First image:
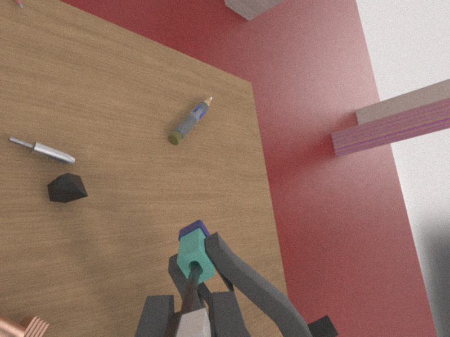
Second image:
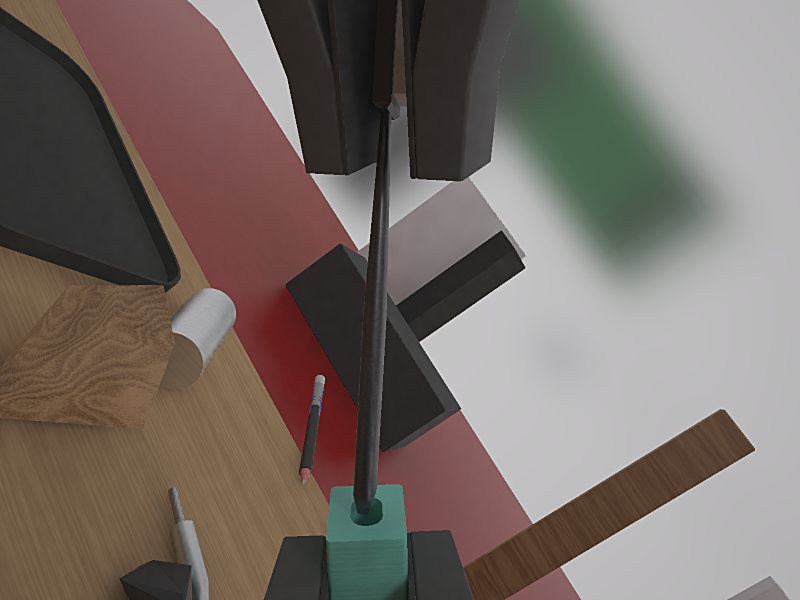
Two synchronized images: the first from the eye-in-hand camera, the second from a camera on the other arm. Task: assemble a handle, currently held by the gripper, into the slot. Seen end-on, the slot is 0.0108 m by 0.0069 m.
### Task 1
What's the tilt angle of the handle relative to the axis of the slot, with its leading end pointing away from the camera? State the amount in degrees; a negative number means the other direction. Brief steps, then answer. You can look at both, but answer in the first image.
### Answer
Leading end at [195, 270]
50 mm back along its center line: [189, 295]
If it were straight, that would be at [194, 320]
The difference has a component of 23.0 px toward the camera
At about 1.86 px/mm, that's 23.0 / 1.86 = 12.4 mm
Its rear end leans asin(12.4 / 50) = 14° that way, so its leading end points away from the camera
=> 14
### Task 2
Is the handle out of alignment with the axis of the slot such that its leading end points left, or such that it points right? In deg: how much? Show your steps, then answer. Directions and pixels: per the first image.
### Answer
Leading end at [195, 270]
50 mm back along its center line: [189, 295]
If it were straight, that would be at [194, 320]
The difference has a component of 5.8 px left
At about 2.08 px/mm, that's 5.8 / 2.08 = 2.8 mm
Its rear end leans asin(2.8 / 50) = 3° that way, so its leading end points right
=> 3° right
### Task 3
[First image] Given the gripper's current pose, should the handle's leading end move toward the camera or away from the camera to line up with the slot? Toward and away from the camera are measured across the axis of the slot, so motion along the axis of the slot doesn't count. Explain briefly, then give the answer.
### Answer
The first image: leading end at [195, 270], slot at [195, 268]
The second image: leading end at [364, 510], slot at [366, 510]
Let g be the gap along the axis, d the offset away from the first image's camera, and s the offset to the right in the first image
s ≈ 0.0 mm
In the first image it looks 1.4 mm out along the axis: 0.46 g + 0.89 d = 1.4
In the second image it looks 0.1 mm out along the axis: 0.83 g - 0.47 d - 0.3 s = 0.1
Solving: g = 0.8 mm, d = 1.2 mm
=> toward
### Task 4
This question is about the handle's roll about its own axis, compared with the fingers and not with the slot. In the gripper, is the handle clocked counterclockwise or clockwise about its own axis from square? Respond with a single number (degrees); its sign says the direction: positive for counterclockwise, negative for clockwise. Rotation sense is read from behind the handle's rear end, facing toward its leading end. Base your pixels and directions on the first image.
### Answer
15
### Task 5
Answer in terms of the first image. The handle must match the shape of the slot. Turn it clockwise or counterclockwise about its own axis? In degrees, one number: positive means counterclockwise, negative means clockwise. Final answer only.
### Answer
12
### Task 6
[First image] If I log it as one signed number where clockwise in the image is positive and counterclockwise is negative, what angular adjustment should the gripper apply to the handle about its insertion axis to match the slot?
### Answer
-12°
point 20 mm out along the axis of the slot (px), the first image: [195, 285]
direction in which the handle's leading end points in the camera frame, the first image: [-0.02, 0.04, 1.00]
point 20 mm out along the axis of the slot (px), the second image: [364, 427]
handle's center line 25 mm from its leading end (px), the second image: [370, 395]
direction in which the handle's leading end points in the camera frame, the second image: [-0.06, 1.00, 0.02]
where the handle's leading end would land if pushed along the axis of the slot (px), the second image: [364, 513]
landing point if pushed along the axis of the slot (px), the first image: [195, 270]
